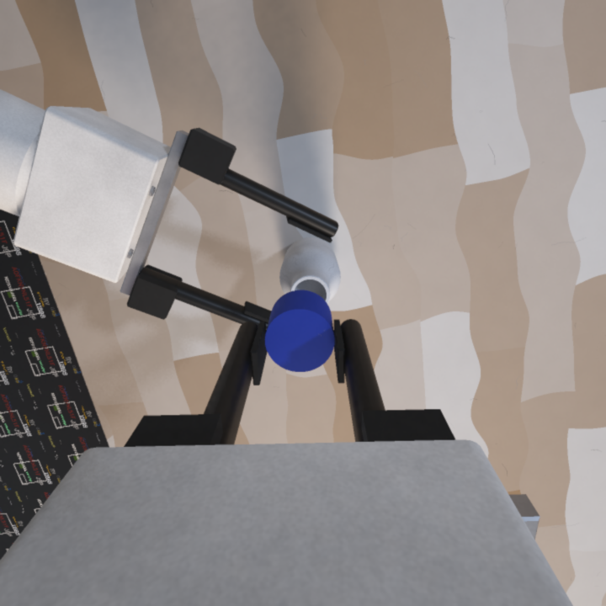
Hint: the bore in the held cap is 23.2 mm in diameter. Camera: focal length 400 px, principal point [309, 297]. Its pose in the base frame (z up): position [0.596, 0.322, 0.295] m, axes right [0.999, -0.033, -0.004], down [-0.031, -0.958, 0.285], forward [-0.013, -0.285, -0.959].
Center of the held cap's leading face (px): [301, 318]
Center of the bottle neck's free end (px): [310, 295]
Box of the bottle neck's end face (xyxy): [290, 276, 329, 313]
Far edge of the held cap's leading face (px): [300, 346]
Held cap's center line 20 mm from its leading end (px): [300, 337]
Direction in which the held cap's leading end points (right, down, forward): [0.00, -0.33, 0.94]
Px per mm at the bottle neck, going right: 1.8
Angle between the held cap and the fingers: 0°
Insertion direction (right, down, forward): [0.00, -0.28, 0.96]
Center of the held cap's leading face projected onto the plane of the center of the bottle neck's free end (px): [302, 293]
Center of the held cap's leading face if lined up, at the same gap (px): [309, 321]
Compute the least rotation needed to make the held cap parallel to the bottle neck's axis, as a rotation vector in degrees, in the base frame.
[-3, 0, 0]
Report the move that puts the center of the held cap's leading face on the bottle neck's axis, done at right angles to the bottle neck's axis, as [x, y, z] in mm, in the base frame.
[3.9, -1.4, 0.0]
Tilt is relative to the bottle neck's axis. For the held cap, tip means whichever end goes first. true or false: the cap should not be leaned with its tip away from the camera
false
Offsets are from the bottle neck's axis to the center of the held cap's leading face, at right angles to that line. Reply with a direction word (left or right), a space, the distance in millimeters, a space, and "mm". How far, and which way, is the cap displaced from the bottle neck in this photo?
left 3.9 mm
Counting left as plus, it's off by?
3.9 mm
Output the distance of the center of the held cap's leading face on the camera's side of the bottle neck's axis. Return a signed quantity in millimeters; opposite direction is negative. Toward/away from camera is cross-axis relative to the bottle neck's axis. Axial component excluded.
+1.1
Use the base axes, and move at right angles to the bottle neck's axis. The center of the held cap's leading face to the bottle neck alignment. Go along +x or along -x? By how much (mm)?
+x, 3.9 mm
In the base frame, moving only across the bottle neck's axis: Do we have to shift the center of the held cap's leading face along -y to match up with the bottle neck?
Yes
